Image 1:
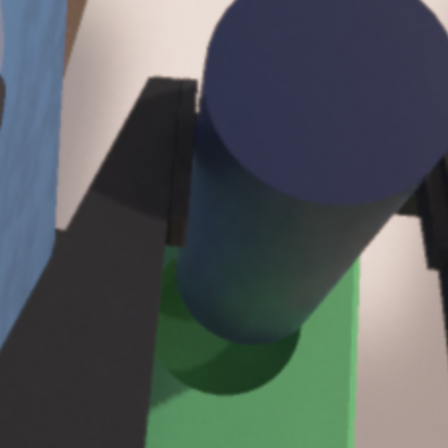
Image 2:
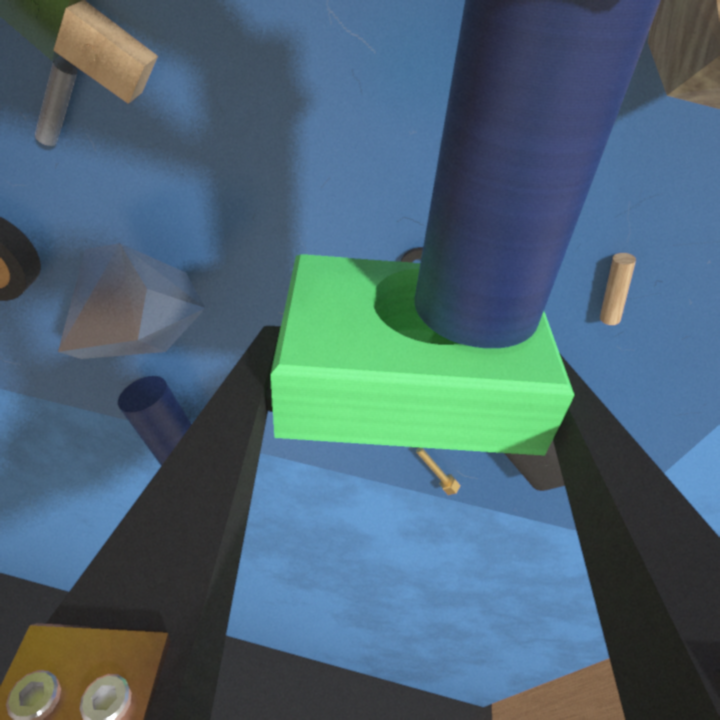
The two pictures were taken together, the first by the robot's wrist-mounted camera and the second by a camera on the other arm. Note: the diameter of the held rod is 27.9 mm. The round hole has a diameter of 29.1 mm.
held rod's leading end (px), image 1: (250, 269)
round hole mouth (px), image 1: (224, 316)
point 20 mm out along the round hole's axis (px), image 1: (233, 295)
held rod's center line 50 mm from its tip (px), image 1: (284, 192)
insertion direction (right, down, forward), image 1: [-0.06, 0.32, 0.95]
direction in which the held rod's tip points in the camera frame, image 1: [-0.06, 0.32, 0.95]
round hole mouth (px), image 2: (434, 303)
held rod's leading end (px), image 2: (476, 307)
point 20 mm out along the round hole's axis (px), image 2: (450, 226)
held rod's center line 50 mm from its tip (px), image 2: (542, 61)
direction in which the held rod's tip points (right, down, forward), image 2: [-0.07, 0.73, 0.68]
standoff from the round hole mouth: 2.8 mm
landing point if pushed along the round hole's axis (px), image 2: (473, 317)
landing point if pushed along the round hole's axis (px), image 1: (249, 273)
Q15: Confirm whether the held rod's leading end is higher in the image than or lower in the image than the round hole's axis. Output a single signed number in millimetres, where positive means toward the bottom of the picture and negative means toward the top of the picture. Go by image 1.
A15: -8.3
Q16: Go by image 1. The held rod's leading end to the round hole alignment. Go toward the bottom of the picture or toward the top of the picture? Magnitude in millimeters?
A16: down, 8.3 mm
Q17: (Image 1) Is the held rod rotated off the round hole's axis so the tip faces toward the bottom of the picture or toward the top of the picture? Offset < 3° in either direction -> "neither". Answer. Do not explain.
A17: neither
